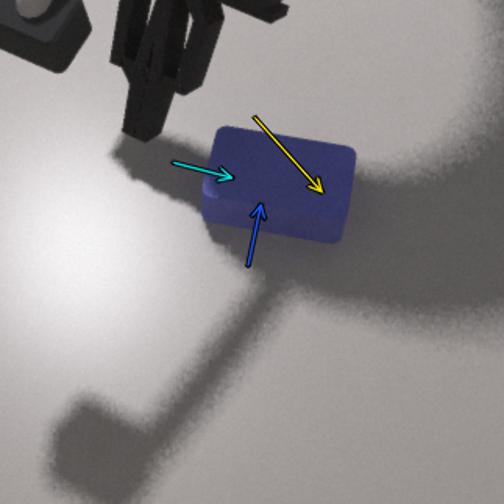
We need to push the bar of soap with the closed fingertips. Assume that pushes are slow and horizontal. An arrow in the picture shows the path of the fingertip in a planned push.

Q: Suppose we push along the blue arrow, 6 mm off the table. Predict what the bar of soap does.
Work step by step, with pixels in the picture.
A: The push goes from (248, 265) to (260, 204).
In the picture, it goes mostly up.
The center of mass is at (278, 183). Projected to the push's height, it's at (277, 190).
The push's line passes left of the center of mass.
Pushing up, left of the center of mass, turns it clockwise.
Answer: It slides, and turns clockwise by about 20° (seen from above).
